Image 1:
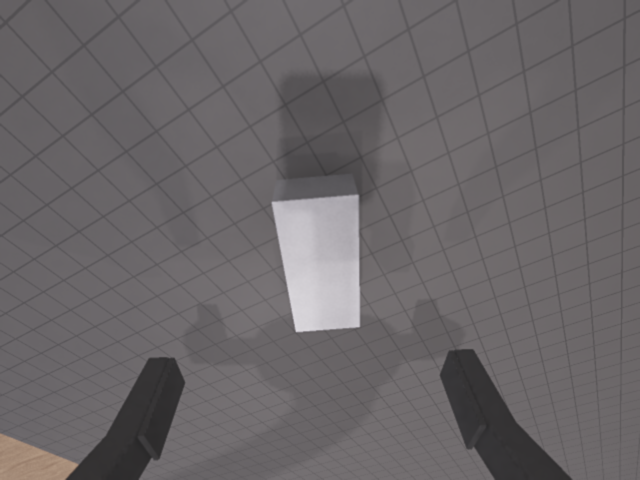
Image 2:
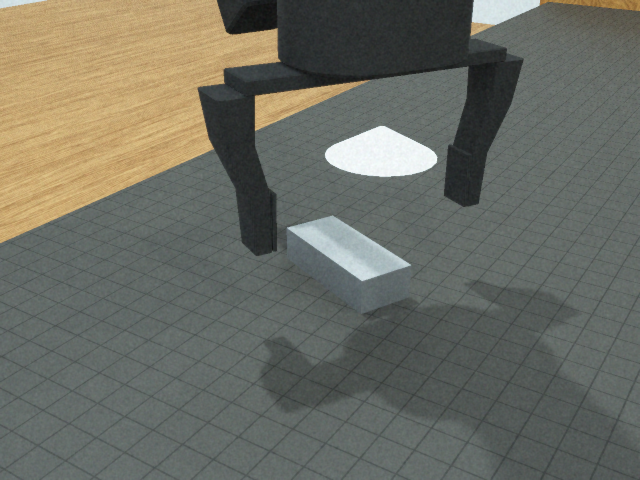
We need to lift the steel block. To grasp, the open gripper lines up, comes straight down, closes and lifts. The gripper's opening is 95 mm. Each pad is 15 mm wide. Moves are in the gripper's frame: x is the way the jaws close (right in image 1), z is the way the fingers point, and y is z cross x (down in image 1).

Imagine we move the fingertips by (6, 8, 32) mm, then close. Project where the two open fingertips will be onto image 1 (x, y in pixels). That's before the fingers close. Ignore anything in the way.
(221, 314) and (427, 309)

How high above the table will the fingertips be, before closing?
8 mm

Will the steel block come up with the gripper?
Yes

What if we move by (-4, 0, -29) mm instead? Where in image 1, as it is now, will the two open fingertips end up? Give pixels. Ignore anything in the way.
(132, 462) and (464, 451)

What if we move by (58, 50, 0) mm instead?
(338, 430) and (544, 424)

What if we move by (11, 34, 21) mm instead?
(237, 372) and (435, 366)

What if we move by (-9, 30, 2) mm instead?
(179, 407) and (405, 401)
